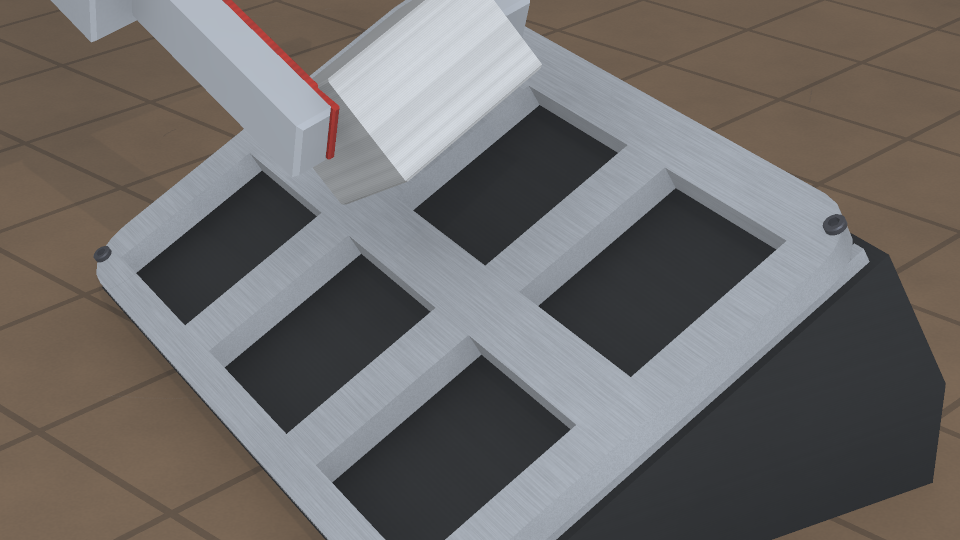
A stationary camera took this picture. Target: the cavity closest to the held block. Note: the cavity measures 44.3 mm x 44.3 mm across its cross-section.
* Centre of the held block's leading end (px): (440, 138)
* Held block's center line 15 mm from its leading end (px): (401, 87)
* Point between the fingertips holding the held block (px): (417, 86)
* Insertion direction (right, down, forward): [0.43, 0.67, 0.61]
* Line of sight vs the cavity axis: 54.3°
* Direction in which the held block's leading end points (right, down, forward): [0.60, 0.78, 0.18]
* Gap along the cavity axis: 20.0 mm
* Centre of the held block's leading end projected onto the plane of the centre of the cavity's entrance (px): (477, 197)
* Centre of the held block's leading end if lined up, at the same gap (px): (472, 111)
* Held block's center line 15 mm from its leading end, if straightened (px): (411, 91)
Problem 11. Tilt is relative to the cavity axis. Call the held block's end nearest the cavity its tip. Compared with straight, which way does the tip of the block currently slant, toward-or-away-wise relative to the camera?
Toward the camera
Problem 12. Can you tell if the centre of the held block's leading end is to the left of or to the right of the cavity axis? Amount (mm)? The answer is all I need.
Left, 9.5 mm
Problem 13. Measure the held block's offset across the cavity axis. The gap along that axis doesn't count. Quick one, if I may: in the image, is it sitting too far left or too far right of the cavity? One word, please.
left
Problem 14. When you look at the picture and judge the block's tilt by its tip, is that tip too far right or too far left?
The tip is too far right.
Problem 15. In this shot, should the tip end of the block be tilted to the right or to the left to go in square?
It should be tilted to the left.
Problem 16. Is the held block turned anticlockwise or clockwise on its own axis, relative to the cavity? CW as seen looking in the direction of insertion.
Anticlockwise
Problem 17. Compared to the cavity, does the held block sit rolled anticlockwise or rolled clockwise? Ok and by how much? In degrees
Anticlockwise, 10.9°
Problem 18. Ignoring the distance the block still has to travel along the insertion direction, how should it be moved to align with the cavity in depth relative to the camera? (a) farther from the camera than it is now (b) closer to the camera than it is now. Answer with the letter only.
a
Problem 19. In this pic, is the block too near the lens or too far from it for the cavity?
Too near
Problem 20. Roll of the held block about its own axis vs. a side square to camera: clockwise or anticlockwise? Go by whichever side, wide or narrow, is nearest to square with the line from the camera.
Anticlockwise
